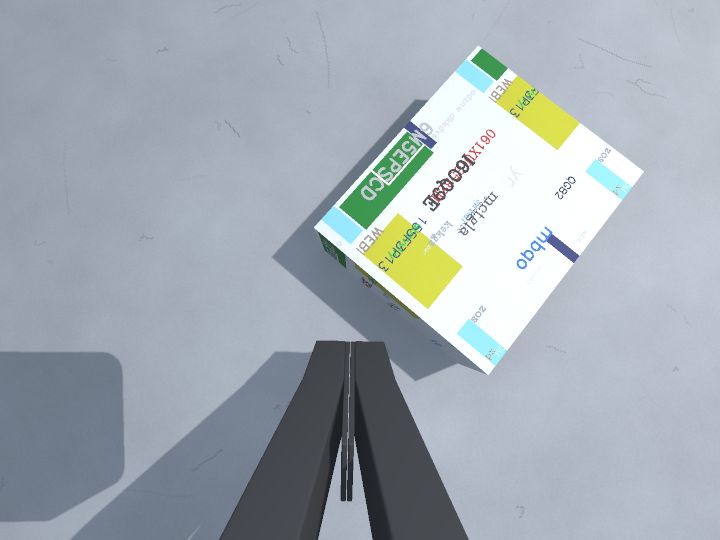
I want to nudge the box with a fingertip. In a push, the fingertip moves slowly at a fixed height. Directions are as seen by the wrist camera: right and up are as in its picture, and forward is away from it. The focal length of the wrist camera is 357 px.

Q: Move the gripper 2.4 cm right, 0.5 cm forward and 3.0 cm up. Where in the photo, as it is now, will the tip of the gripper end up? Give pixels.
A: (417, 277)

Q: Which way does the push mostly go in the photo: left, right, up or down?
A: up

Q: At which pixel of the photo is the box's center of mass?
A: (467, 213)

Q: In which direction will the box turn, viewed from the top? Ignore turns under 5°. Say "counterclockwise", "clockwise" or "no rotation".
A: no rotation

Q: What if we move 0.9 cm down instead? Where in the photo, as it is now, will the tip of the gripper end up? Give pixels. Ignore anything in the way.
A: (350, 390)

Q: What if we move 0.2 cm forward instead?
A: (349, 363)
